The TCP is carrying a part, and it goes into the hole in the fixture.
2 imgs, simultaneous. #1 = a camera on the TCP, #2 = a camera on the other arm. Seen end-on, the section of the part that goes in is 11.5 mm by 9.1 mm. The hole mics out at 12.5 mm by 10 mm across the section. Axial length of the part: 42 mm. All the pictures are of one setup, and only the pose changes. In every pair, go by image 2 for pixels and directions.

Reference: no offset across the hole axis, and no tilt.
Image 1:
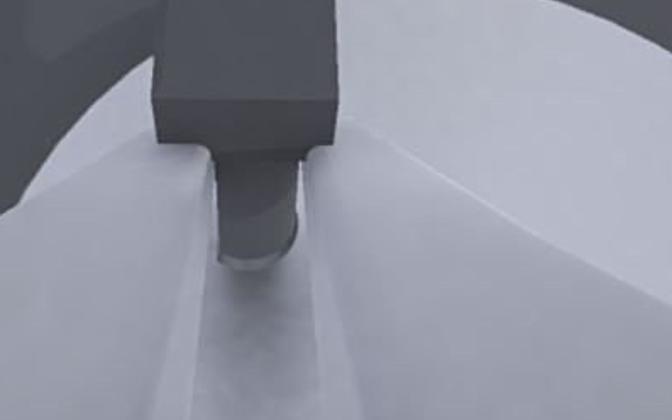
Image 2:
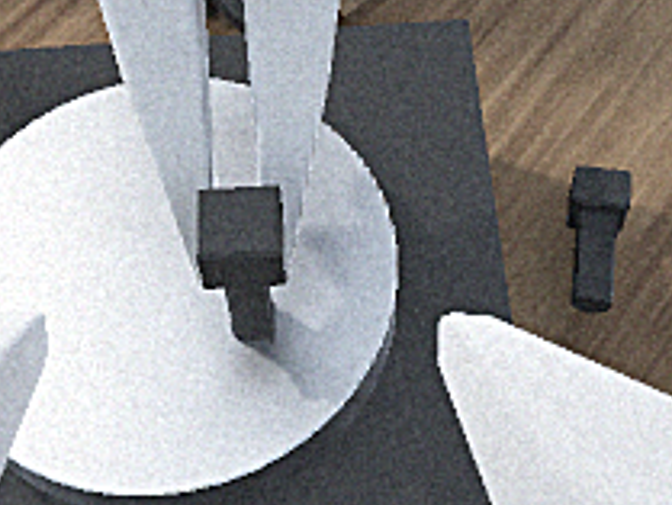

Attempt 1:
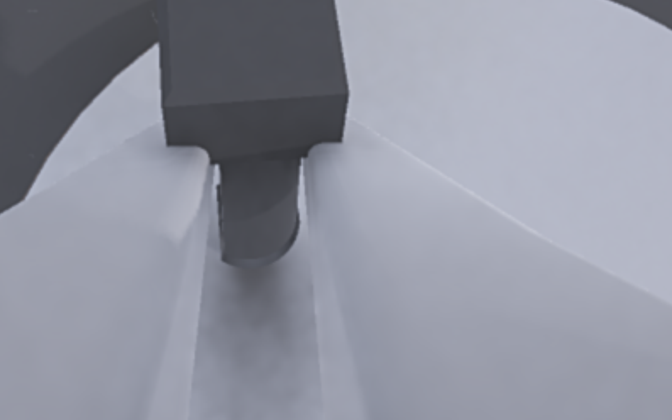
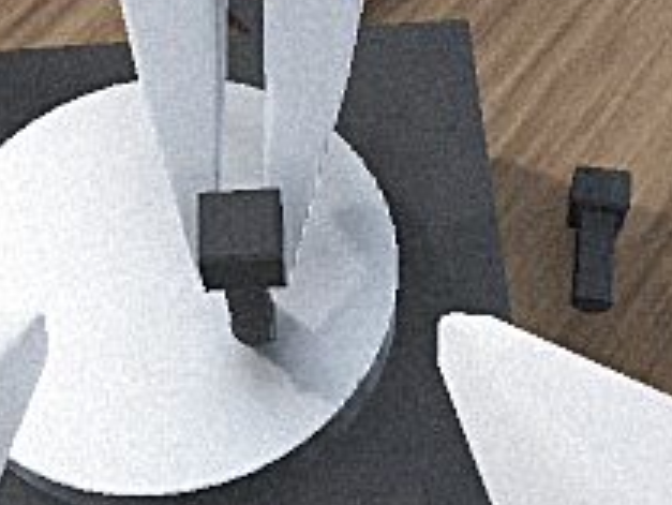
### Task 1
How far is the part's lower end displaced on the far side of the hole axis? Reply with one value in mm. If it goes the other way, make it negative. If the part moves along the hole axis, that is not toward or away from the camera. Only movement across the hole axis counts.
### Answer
0
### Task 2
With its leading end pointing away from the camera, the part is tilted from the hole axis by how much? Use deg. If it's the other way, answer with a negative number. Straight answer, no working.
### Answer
0
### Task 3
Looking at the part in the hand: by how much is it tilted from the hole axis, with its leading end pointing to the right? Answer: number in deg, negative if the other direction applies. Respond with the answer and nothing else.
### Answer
0
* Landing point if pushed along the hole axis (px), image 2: [258, 323]
